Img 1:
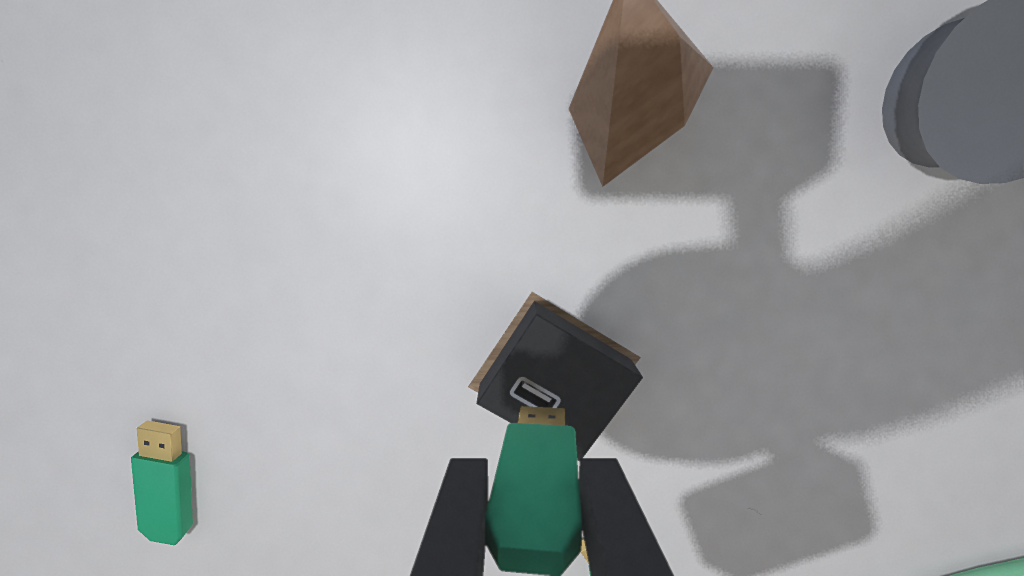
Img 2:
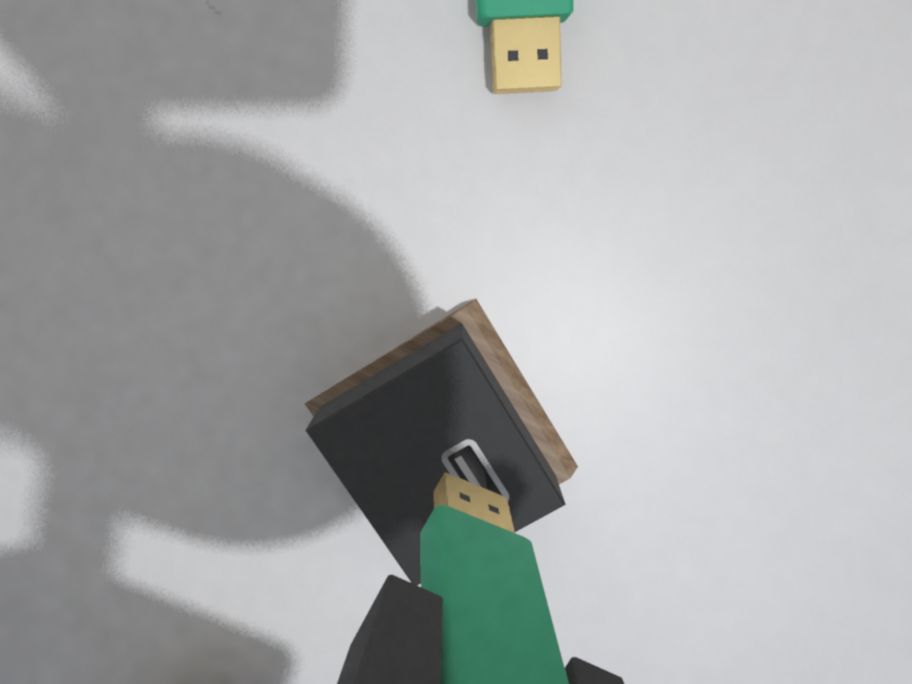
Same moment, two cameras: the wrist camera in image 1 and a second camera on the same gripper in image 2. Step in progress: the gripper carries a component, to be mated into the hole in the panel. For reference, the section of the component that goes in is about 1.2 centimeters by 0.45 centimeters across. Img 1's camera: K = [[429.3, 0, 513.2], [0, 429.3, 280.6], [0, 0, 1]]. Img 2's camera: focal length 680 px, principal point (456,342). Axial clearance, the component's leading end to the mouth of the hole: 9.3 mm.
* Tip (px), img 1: (542,414)
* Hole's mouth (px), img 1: (535,396)
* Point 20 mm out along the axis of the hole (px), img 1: (539,435)
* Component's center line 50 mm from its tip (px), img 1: (530,556)
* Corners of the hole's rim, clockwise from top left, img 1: (521,379), (557,400), (548,412), (512,392)
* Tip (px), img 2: (470,494)
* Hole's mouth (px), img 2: (475,477)
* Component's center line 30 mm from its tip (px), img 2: (488,623)
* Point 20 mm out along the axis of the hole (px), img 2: (479,532)
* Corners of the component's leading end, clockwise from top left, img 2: (444,471), (507,497), (495,517), (432,492)
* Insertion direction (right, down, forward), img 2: [0.00, -0.23, 0.97]
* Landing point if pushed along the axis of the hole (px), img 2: (469,472)
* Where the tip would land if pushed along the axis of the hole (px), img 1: (540,397)
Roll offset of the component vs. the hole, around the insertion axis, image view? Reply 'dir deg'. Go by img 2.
ccw 31.9
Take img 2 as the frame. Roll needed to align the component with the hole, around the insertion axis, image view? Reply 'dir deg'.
cw 31.9
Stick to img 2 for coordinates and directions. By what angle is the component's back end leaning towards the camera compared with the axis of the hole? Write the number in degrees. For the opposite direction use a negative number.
-6.9
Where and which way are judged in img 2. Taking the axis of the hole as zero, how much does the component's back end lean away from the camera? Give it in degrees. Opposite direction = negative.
6.9
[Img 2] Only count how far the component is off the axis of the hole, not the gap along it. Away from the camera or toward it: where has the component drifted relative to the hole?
Toward it
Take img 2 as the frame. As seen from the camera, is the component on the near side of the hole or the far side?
near
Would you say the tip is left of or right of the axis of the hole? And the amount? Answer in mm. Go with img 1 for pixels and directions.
Right, 1.5 mm
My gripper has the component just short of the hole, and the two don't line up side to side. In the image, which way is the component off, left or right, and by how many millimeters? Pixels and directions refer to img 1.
Right, 1.5 mm
